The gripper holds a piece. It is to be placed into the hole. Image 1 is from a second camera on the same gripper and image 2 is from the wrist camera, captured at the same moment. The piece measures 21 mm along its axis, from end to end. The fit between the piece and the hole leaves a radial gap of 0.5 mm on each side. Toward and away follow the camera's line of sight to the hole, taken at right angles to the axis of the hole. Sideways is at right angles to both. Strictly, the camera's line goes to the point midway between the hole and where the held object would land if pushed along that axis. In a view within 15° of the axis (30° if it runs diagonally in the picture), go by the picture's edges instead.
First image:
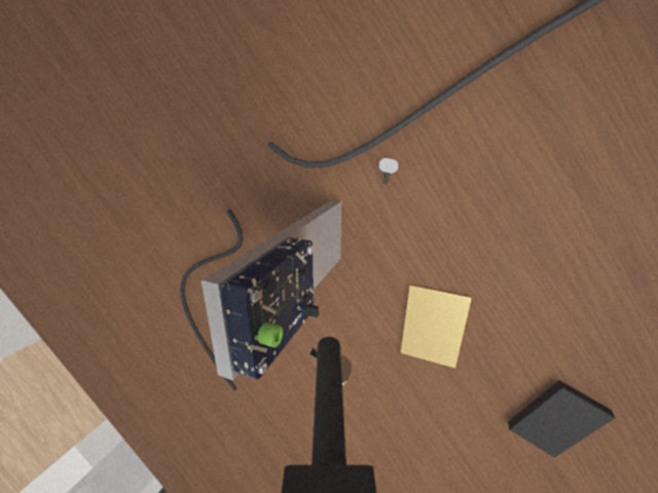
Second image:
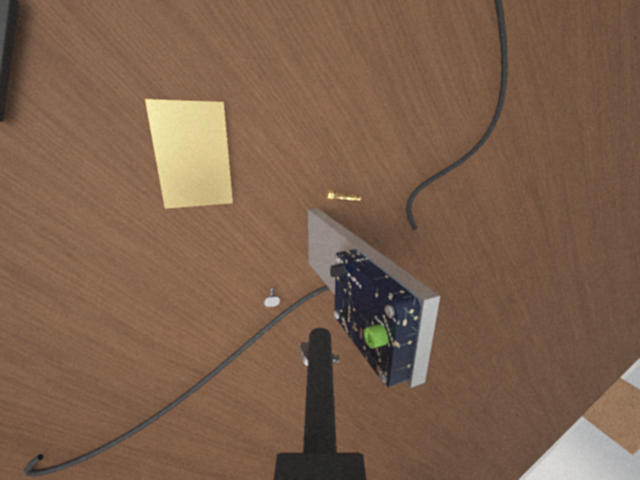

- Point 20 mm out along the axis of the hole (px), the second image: [333, 348]

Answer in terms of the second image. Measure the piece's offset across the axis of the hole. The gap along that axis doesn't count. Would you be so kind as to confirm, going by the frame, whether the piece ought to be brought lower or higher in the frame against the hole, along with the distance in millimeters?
Higher, 5.1 mm

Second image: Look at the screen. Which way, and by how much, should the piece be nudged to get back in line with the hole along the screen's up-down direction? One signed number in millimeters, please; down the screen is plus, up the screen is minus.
-5.1 mm
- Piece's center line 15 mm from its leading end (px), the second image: [311, 354]
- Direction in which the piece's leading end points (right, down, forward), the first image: [-0.84, -0.53, 0.10]

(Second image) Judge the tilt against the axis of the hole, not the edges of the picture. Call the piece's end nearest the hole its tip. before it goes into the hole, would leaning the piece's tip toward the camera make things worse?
no

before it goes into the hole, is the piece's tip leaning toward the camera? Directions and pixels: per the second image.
no
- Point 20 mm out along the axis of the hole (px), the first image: [314, 347]
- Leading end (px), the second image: [337, 358]
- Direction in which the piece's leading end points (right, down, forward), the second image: [0.84, 0.31, 0.44]
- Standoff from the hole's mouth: 20.2 mm
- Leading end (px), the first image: [310, 350]
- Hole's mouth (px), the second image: [368, 338]
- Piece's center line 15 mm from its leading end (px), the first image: [338, 369]
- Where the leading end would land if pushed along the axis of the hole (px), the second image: [373, 347]
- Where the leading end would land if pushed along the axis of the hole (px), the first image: [272, 339]

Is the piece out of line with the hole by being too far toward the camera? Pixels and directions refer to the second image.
Yes
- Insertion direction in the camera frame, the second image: [0.93, -0.14, 0.35]
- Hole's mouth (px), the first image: [277, 336]
